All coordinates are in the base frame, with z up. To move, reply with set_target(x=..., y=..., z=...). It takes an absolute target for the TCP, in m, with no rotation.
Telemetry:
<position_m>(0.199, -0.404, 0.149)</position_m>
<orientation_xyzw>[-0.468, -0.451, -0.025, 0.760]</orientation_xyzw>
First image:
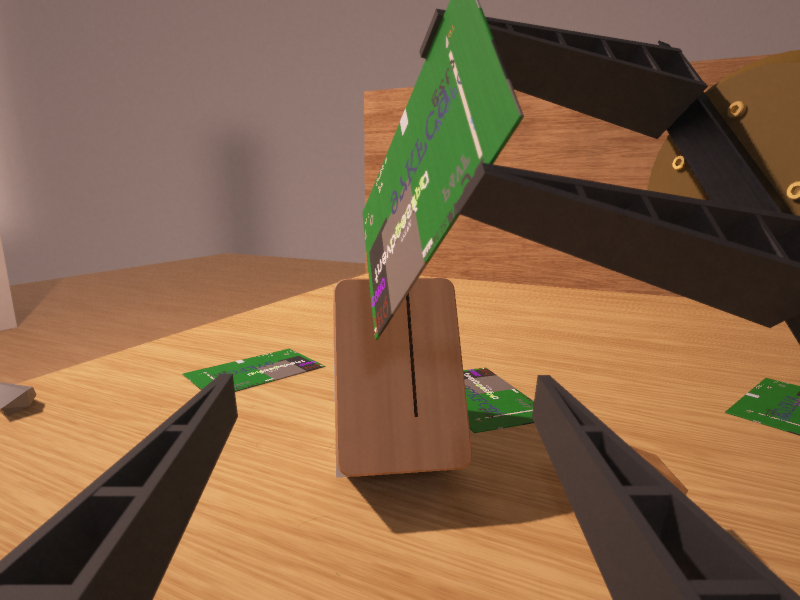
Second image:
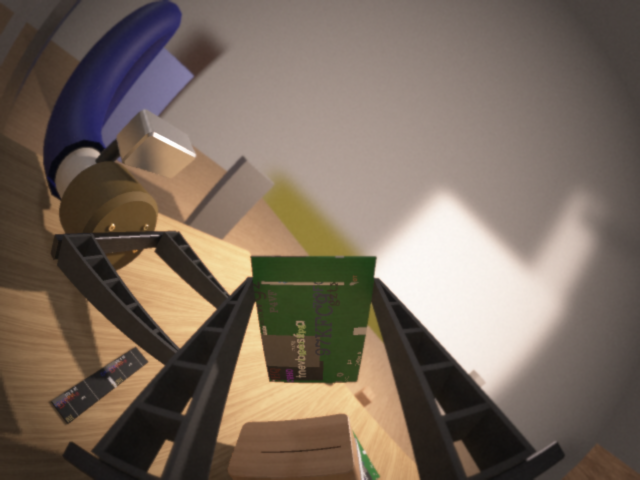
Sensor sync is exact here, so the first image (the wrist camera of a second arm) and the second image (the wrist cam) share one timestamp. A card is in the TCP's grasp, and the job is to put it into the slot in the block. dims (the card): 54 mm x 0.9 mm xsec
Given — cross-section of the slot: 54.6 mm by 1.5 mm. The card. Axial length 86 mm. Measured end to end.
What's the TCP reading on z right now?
0.149 m
